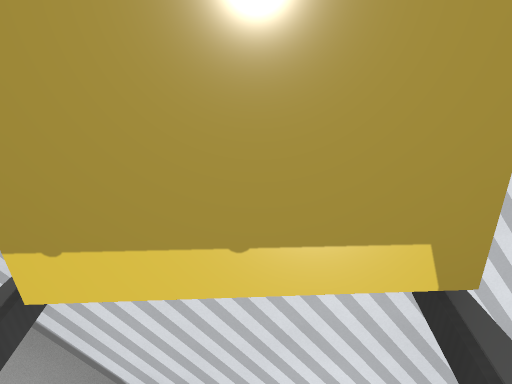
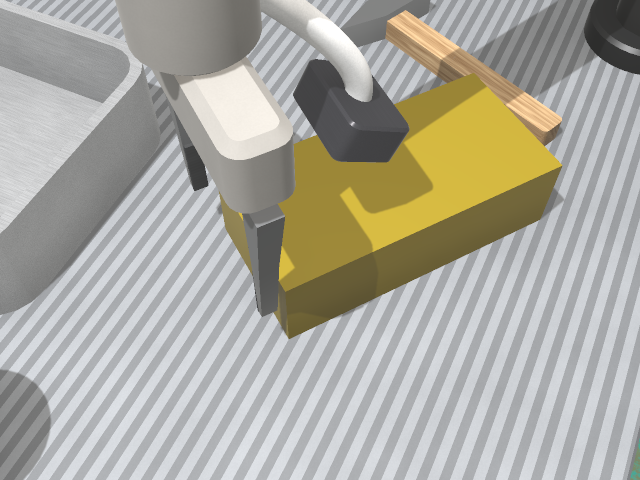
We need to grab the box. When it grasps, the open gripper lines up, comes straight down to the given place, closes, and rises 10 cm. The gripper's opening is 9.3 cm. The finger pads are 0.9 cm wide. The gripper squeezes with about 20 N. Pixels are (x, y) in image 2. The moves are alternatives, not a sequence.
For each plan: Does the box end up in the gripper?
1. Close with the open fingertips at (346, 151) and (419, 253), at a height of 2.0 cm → No
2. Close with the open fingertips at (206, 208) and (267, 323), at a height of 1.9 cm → No
